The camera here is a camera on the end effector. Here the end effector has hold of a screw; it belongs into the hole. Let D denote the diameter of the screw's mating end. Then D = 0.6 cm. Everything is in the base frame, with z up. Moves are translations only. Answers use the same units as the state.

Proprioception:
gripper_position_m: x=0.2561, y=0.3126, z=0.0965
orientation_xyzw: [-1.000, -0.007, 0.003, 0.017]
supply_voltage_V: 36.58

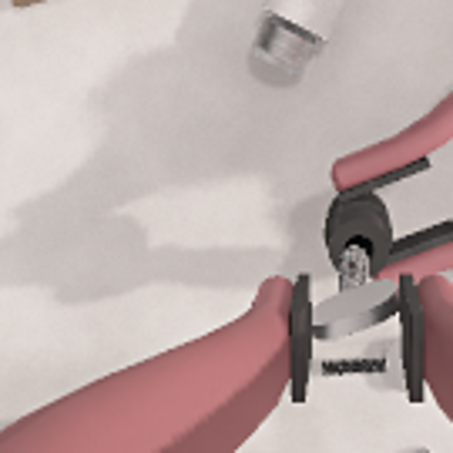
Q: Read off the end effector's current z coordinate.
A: 0.0965 m
